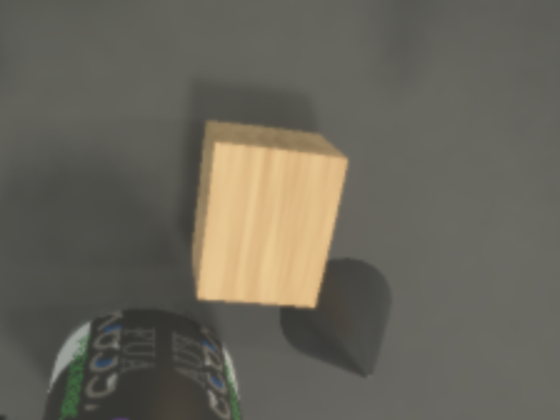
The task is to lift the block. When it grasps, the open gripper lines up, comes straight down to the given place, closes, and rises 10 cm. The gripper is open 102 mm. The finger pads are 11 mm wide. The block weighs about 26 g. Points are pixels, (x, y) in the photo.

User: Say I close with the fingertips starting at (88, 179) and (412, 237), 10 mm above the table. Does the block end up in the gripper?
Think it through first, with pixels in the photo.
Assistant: Way in: clear.
The fingers overlap it by 18 mm from their tips.
Width at the pads: 34 mm
Once gripped, the pads press on it about 5° from head-on.
Weight: about 26 g
Center of mass: (261, 211), 1 mm horizontally from the middle of where it's gripped
The pads can hold that.
Answer: Yes.
